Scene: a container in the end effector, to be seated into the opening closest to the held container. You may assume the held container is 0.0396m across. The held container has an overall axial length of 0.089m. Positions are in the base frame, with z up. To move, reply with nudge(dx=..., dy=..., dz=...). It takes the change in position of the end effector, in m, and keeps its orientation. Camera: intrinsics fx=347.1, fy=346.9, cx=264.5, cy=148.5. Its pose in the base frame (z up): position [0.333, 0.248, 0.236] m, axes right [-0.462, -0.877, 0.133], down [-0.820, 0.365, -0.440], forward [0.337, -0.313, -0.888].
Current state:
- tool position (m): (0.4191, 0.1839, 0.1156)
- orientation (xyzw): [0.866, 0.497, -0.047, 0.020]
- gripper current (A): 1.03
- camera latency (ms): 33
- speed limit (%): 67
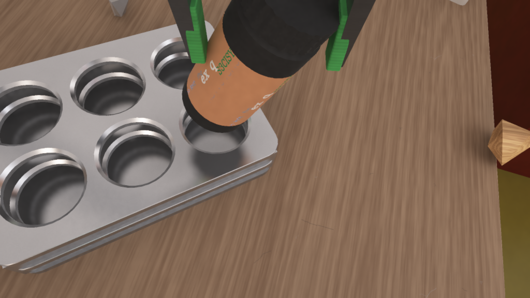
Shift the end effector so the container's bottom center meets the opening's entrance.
nudge(dx=0.0056, dy=-0.0031, dz=-0.0325)
